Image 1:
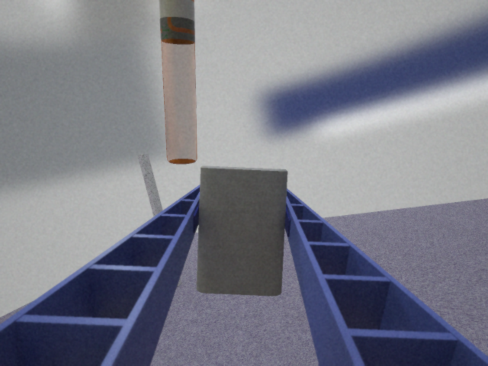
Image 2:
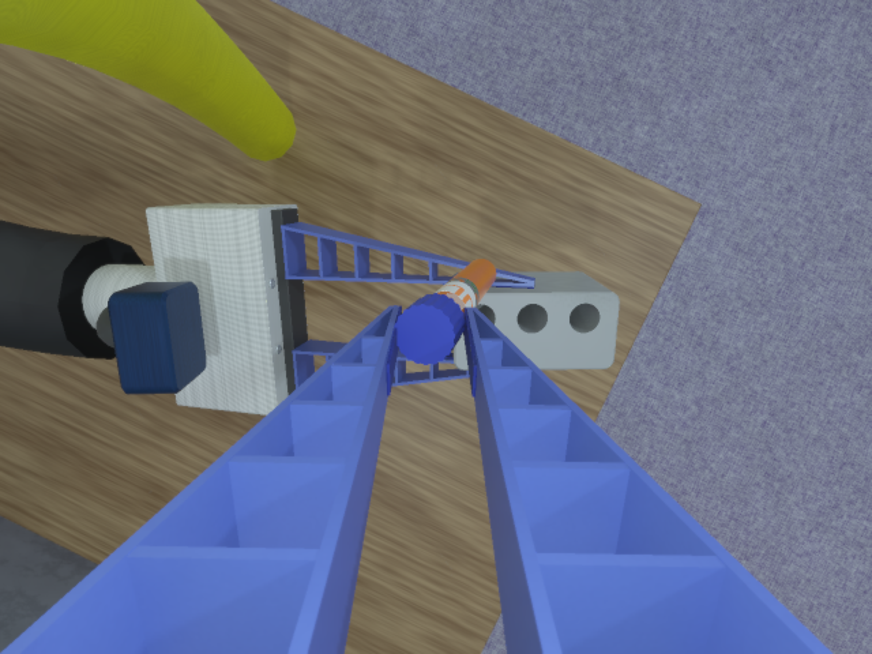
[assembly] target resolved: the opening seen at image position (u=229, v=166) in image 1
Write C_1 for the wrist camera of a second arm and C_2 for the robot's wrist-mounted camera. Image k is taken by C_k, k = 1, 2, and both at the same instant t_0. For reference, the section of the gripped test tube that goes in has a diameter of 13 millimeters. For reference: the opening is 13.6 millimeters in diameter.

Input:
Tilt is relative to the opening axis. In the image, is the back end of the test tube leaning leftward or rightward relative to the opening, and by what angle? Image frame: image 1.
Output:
Leftward, 3°
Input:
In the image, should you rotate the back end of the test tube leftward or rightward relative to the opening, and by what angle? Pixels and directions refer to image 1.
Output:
Rightward, 3°
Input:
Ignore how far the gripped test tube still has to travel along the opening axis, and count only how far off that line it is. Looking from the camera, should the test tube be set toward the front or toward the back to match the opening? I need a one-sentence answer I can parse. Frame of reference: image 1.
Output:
It should be set toward the front.
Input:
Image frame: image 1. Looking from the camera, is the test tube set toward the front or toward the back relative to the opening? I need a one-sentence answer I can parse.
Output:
It is set toward the back.
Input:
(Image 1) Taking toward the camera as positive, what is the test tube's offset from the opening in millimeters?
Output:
-2.8 mm
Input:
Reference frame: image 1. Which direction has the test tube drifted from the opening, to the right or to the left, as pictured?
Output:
It has drifted to the left.
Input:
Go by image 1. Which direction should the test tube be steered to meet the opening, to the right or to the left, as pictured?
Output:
It should be steered to the right.
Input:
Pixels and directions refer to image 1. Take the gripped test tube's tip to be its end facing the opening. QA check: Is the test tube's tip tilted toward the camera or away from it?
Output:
The tip is tilted 13° away from the camera.
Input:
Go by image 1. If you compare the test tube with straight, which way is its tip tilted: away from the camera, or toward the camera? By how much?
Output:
Away from the camera, 13 degrees
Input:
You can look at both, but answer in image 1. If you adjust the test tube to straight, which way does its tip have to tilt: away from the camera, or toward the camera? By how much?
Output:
Toward the camera, 13 degrees
